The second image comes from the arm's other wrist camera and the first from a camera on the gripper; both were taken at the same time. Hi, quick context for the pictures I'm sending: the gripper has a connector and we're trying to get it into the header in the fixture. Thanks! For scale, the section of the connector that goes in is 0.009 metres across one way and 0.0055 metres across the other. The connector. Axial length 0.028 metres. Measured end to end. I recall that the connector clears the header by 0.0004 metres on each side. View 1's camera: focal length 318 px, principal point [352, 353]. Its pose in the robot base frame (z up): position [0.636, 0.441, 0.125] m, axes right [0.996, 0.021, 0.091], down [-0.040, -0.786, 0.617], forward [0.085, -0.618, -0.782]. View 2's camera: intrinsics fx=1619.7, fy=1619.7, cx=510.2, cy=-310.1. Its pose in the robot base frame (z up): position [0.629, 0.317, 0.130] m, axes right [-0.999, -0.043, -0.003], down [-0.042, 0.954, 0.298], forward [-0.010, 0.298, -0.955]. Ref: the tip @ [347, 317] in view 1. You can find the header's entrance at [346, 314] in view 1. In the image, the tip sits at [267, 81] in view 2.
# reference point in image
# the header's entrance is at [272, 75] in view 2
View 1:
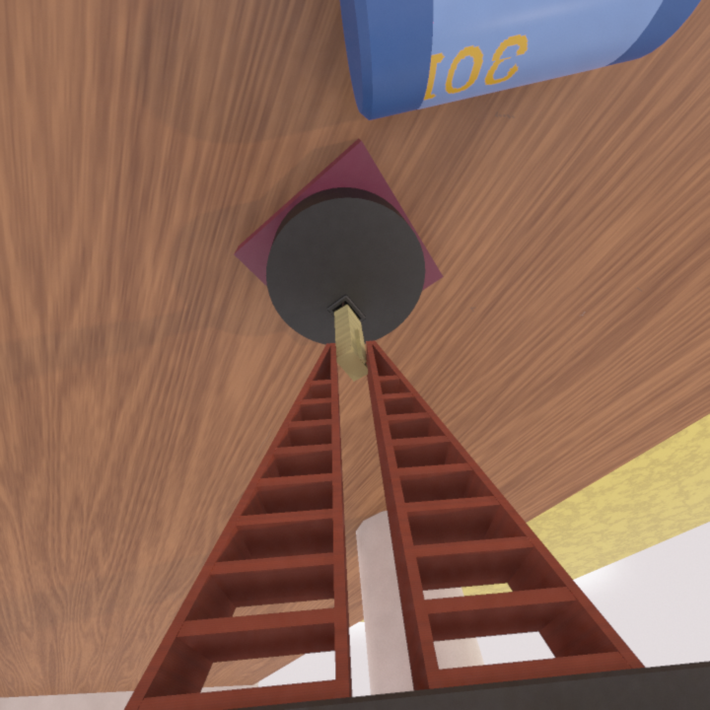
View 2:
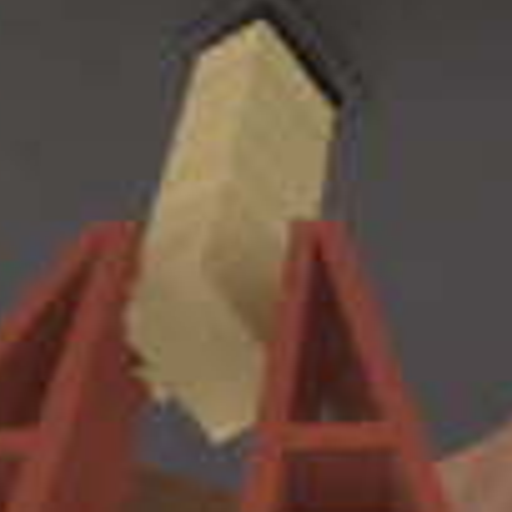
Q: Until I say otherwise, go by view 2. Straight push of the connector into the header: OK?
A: No. Twist the connector 4° counterclockwise, as seen from its tail end. Then push it straight in.
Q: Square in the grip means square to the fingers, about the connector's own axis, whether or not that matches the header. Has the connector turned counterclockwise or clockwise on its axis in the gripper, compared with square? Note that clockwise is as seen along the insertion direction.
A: Counterclockwise
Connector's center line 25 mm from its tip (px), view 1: [352, 359]
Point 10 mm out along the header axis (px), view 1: [349, 329]
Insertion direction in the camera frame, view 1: [-0.09, -0.62, 0.78]
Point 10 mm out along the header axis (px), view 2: [251, 153]
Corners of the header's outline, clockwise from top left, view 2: [197, 48], [265, 4], [347, 101], [279, 144]
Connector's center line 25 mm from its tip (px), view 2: [215, 318]
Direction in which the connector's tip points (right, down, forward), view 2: [-0.02, -0.32, 0.95]
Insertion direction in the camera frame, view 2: [0.00, -0.30, 0.95]
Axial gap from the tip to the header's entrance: 1.4 mm
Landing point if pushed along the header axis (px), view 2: [270, 71]
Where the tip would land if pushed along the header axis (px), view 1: [347, 315]
